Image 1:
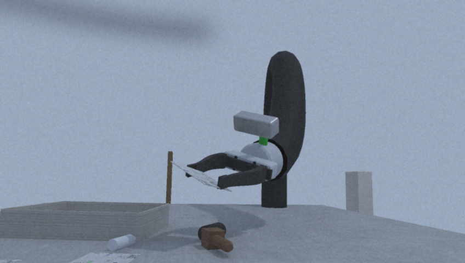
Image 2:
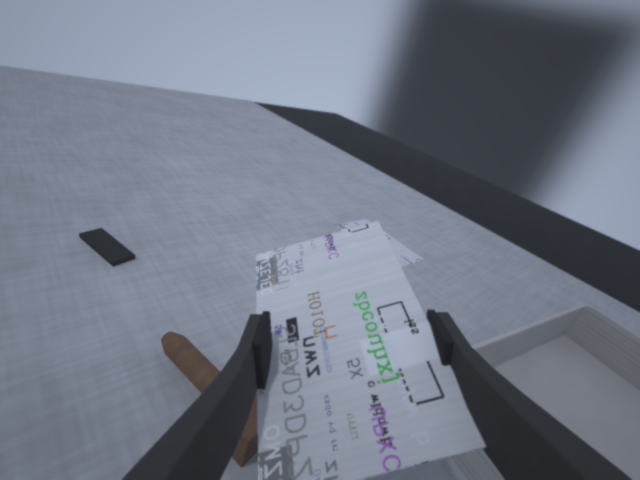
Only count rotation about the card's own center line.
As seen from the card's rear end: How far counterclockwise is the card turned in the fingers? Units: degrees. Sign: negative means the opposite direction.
12
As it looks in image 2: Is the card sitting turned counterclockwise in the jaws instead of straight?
yes
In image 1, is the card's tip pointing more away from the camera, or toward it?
toward
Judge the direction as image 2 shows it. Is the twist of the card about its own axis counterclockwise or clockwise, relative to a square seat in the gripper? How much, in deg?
counterclockwise, 12°
